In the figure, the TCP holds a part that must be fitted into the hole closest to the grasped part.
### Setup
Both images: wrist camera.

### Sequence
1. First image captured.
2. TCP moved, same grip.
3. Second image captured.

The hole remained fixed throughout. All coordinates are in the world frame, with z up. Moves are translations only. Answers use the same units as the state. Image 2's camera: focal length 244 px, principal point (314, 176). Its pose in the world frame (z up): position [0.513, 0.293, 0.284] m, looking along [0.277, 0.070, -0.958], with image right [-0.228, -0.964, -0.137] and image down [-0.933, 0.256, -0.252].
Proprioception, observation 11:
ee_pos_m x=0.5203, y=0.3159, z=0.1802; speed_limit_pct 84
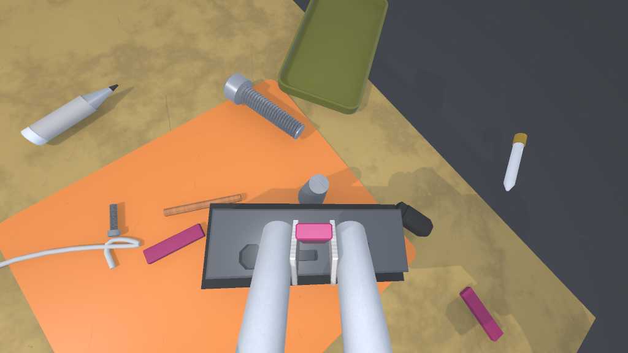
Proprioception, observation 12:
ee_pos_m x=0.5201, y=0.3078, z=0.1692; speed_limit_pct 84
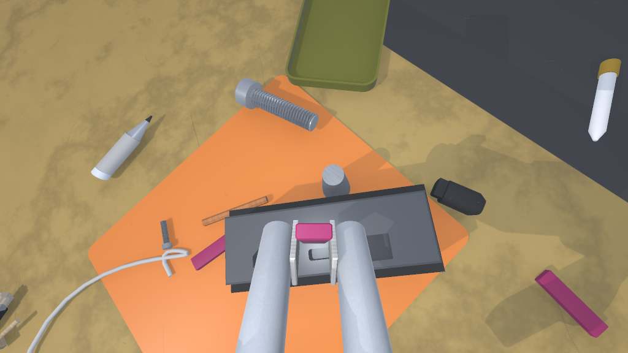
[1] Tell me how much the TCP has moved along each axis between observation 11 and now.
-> x=-0.0002, y=-0.0081, z=-0.0110
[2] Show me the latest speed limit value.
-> 84%
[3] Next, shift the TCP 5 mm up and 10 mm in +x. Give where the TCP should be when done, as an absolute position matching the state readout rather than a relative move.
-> x=0.5301, y=0.3078, z=0.1742
